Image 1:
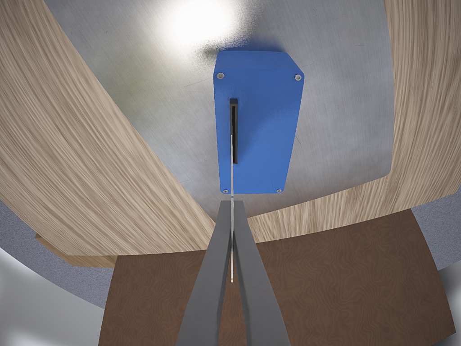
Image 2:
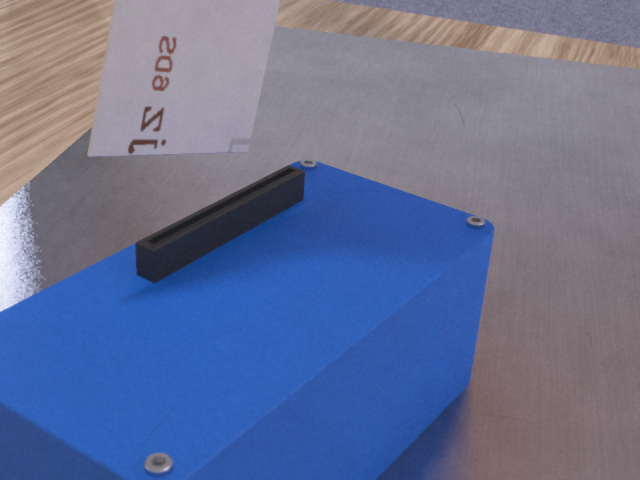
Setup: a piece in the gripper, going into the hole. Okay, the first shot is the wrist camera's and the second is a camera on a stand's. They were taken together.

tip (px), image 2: (175, 154)
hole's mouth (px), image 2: (227, 202)
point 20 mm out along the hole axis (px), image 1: (234, 152)
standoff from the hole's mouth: 18 mm
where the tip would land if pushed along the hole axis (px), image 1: (231, 152)
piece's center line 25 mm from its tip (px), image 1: (231, 184)
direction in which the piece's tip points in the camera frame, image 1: [0.00, -0.47, 0.88]
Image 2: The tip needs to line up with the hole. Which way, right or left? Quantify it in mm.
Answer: 12 mm right
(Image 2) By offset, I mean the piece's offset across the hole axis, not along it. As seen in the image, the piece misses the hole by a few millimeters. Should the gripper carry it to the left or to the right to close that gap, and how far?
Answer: To the right, 12 mm
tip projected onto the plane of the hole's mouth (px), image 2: (176, 222)
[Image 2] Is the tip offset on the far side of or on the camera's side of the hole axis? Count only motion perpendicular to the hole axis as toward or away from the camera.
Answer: camera's side
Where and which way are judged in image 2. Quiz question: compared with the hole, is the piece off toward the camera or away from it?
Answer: Toward it
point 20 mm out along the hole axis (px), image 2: (228, 129)
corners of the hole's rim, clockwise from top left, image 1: (232, 106), (235, 106), (235, 162), (232, 162)
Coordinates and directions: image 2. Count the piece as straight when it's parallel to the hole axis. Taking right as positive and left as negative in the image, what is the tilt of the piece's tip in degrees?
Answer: -11°
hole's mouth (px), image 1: (233, 136)
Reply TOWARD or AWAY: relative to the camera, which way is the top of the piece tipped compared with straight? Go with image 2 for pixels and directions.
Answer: AWAY
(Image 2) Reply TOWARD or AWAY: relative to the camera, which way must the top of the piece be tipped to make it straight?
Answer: TOWARD
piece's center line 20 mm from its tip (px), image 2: (192, 69)
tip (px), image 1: (231, 167)
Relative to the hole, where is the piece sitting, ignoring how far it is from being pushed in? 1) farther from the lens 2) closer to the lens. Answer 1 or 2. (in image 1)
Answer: 1
